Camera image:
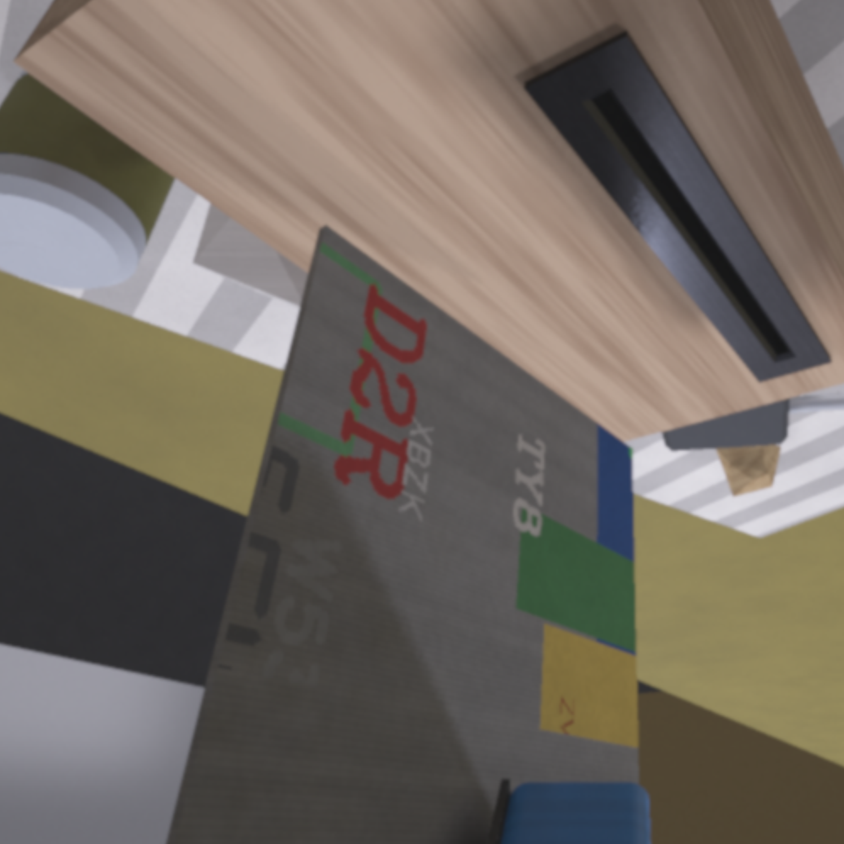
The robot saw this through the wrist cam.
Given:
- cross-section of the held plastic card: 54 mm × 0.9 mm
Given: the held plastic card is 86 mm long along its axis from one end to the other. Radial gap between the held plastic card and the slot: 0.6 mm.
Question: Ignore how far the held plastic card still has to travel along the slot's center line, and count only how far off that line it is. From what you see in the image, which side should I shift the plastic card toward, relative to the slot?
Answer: The right
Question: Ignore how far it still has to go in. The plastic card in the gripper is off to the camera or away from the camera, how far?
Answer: To the camera, 1 mm.
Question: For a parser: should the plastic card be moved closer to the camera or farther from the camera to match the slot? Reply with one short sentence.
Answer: It should be moved farther from the camera.
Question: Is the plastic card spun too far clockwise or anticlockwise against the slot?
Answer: anticlockwise
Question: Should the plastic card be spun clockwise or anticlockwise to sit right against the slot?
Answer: clockwise
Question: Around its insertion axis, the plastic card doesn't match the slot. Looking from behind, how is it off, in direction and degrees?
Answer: Counter-clockwise by 2°
